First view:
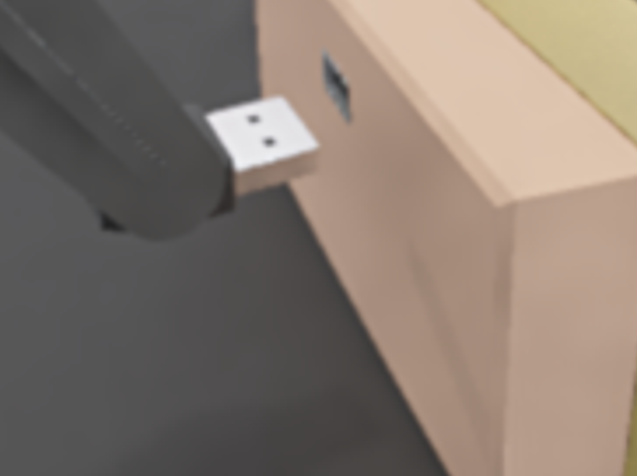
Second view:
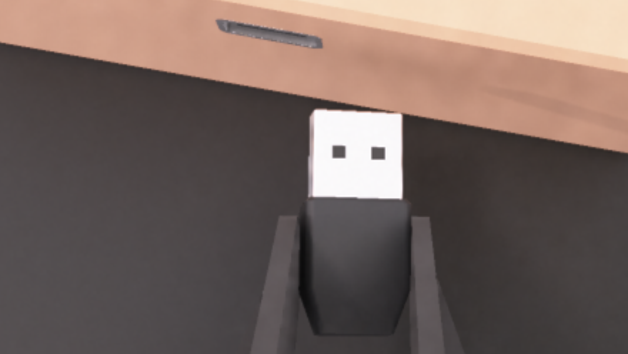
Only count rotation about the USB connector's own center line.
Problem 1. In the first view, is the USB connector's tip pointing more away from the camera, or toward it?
Away

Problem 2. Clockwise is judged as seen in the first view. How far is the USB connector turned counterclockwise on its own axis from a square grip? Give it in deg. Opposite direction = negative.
-11
